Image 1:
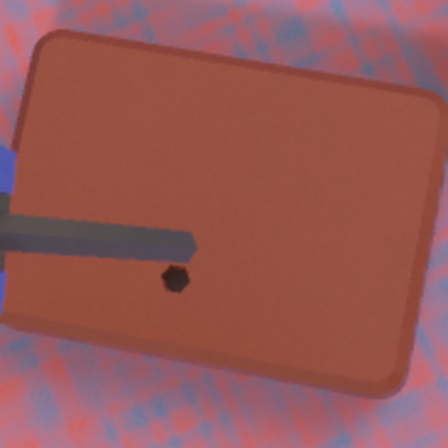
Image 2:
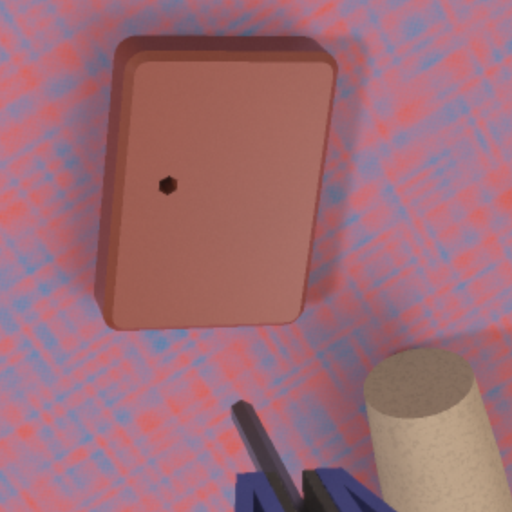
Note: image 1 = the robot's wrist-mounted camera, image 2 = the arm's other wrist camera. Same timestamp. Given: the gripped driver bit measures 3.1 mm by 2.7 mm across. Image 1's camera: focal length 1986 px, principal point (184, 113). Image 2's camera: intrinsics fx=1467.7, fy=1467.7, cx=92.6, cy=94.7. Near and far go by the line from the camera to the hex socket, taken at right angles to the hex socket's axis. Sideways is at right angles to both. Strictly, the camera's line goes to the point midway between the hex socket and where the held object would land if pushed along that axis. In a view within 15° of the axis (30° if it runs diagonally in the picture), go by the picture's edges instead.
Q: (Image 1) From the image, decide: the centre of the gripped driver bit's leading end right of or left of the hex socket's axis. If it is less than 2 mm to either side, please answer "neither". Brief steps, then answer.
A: Leading end at (182, 246), hex socket at (175, 278)
Gap along the axis ≈ 50.0 mm
Pushed straight in, it lands at (246, 315)
Its miss has a component of 71.1 px right
Scale that way ≈ 9.15 px/mm
Offset = 71.1 / 9.15 = 7.8 mm
Final answer: Right

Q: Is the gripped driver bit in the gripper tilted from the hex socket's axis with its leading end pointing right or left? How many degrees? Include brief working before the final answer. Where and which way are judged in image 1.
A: Leading end at (182, 246)
20 mm back along its center line: (70, 237)
If it were straight, that would be at (144, 206)
The difference has a component of 76.1 px left
At about 13.28 px/mm, that's 76.1 / 13.28 = 5.7 mm
Its tail end leans asin(5.7 / 20) = 17° that way, so its leading end points right
Final answer: 17° right

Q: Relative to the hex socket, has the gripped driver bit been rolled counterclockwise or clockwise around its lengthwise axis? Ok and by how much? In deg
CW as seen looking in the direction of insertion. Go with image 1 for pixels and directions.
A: 5° counterclockwise

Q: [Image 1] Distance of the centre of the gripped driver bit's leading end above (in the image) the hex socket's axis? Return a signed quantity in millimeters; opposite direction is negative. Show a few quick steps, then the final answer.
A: Leading end at (182, 246), hex socket at (175, 278)
Gap along the axis ≈ 50.0 mm
Pushed straight in, it lands at (246, 315)
Its miss has a component of 37.8 px down in the image
Scale that way ≈ 9.14 px/mm
Offset = 37.8 / 9.14 = 4.1 mm
Final answer: -4.1

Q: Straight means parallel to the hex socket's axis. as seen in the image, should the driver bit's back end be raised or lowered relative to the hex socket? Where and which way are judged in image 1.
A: it should be raised.

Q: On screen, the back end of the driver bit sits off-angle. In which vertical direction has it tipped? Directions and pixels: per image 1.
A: Down
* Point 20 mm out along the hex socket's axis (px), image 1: (146, 252)
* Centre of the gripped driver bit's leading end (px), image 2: (241, 410)
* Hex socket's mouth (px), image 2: (168, 185)
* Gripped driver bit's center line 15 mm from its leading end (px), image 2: (261, 450)
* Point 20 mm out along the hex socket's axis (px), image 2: (202, 243)
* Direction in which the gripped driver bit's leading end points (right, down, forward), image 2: [-0.06, -0.10, 0.99]
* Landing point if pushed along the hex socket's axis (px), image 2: (147, 234)

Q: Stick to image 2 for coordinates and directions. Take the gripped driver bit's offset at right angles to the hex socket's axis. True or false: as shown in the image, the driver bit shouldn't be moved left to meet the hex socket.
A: True

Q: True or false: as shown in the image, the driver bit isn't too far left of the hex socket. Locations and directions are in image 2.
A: False
